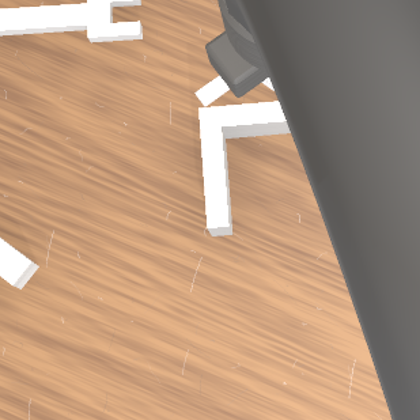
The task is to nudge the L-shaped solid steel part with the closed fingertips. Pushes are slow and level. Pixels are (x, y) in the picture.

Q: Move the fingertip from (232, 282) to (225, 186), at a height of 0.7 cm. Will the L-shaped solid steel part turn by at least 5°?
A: Yes
